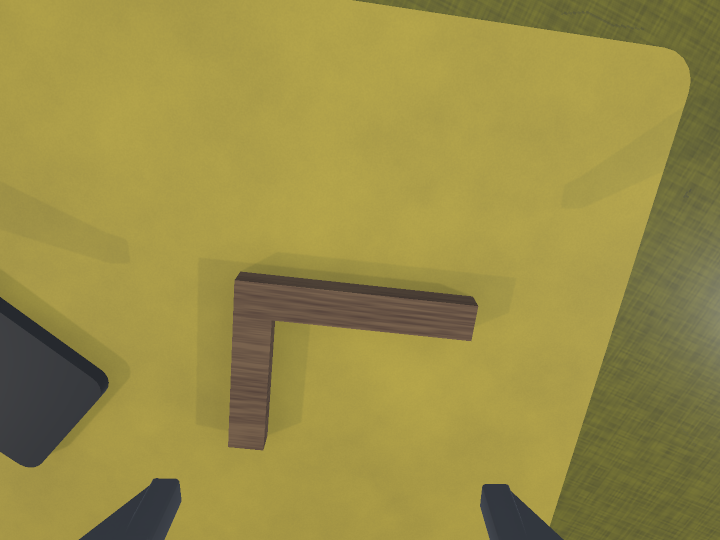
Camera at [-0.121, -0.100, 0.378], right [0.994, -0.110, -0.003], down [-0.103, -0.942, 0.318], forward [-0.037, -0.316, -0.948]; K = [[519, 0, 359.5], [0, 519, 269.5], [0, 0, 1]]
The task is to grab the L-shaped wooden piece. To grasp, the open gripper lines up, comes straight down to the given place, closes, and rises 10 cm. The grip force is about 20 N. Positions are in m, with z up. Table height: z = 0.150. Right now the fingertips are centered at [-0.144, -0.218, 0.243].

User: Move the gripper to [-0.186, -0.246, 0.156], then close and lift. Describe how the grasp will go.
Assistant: It's held firmly, and lifts cleanly.

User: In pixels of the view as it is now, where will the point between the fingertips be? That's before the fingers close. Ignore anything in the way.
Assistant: [263, 419]

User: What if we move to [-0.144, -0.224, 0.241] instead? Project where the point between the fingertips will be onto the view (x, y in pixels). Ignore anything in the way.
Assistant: [333, 502]

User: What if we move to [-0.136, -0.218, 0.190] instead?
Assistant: [355, 398]

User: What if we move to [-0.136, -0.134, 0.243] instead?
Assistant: [318, 236]

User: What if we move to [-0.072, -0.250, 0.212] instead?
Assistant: [526, 483]

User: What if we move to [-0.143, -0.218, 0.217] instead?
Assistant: [336, 440]

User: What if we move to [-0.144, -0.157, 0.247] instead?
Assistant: [302, 322]

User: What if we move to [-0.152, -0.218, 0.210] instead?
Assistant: [315, 430]
